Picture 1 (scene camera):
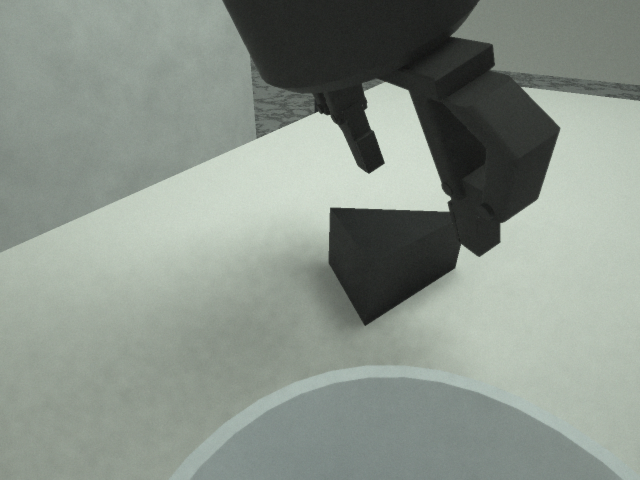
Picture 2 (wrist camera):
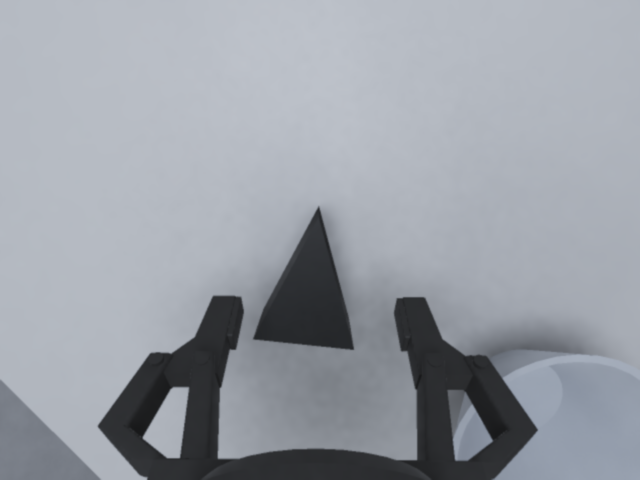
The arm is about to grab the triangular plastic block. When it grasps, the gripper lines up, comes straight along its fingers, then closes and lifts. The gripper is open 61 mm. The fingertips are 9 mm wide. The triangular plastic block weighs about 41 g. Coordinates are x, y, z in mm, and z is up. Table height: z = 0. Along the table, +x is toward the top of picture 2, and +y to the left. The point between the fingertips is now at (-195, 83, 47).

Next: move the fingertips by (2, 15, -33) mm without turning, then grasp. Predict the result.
It's held firmly, and lifts cleanly.

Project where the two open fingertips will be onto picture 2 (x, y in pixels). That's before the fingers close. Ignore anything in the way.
(226, 270) and (351, 272)

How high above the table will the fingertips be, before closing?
14 mm
